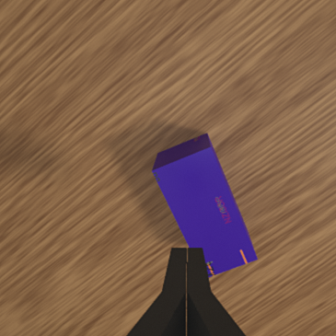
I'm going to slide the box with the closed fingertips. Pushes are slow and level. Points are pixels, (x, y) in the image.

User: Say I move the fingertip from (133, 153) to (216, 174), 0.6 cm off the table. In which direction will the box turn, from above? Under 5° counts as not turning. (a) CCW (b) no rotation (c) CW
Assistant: c
